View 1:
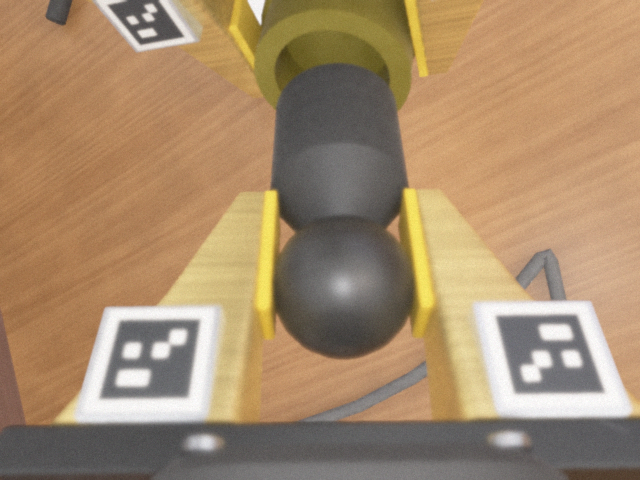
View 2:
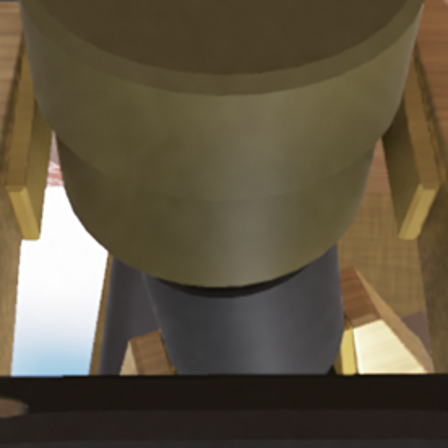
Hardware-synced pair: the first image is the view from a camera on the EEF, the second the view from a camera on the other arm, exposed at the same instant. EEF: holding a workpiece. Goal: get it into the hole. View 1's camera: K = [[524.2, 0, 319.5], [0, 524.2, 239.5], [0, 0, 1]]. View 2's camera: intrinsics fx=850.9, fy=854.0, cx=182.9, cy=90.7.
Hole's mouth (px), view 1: (331, 79)
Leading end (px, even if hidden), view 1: (336, 115)
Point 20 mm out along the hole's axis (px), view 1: (320, 141)
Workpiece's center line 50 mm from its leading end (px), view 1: (343, 299)
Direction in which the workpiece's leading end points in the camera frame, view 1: [-0.01, -0.78, 0.62]
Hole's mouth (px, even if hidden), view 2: (213, 155)
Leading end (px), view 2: (229, 211)
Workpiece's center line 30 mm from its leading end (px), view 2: (256, 340)
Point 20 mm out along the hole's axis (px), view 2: (210, 249)
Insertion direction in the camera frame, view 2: [0.00, -0.72, -0.69]
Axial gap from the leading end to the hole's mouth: 12 mm
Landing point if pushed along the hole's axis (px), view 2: (233, 153)
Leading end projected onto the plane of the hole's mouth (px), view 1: (341, 79)

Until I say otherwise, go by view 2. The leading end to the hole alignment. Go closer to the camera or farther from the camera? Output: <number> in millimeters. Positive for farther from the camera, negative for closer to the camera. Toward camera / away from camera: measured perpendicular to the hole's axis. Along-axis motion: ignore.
-1

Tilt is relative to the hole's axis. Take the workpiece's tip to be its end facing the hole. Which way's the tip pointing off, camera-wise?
Away from the camera.

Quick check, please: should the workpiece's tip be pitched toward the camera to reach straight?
Yes

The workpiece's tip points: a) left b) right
a

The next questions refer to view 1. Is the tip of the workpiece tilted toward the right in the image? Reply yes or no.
no

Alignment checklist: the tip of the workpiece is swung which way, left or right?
left
